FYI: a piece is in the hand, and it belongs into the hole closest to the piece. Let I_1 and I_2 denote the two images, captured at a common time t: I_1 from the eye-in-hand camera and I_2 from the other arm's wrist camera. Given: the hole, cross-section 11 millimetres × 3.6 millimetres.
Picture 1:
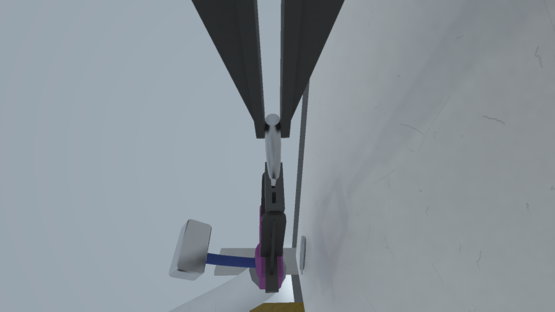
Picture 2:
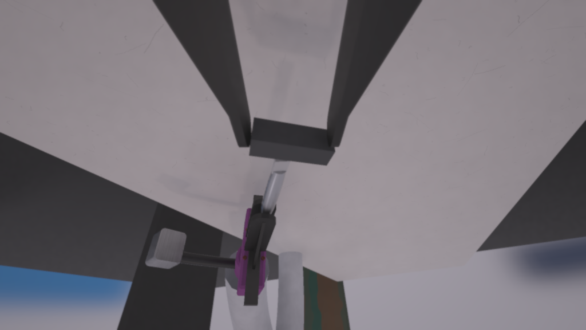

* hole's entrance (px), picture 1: (273, 183)
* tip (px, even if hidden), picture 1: (274, 180)
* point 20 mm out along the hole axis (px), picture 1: (274, 172)
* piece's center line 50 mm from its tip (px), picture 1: (273, 148)
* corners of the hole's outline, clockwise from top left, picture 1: (271, 178), (275, 178), (275, 188), (271, 188)
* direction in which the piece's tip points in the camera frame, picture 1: [-0.02, 0.57, 0.82]
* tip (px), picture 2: (282, 159)
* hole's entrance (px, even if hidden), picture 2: (289, 151)
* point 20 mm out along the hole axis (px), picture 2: (283, 168)
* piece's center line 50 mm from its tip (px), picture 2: (270, 196)
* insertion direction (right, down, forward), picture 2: [0.25, -0.56, -0.79]
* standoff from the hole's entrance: 9.8 mm
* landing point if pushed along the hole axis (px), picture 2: (285, 151)
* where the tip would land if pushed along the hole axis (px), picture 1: (273, 185)

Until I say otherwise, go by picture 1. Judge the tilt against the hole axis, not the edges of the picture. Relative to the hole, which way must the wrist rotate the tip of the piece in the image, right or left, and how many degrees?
Left, 3.8 degrees

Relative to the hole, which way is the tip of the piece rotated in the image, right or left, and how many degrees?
Right, 3.8 degrees

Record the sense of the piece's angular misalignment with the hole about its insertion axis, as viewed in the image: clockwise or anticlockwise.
clockwise

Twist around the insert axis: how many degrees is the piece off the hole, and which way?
12.0°, clockwise

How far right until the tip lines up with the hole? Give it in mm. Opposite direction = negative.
-0.3

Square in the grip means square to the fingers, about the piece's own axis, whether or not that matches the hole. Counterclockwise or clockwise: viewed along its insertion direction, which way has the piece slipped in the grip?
It has slipped clockwise in the grip.

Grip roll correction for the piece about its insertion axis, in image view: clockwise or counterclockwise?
counterclockwise

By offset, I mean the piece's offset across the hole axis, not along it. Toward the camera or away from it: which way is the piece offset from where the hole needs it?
Toward

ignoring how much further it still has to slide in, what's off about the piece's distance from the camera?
it's too close

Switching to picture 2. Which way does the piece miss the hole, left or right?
left

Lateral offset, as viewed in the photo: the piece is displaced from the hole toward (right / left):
Left
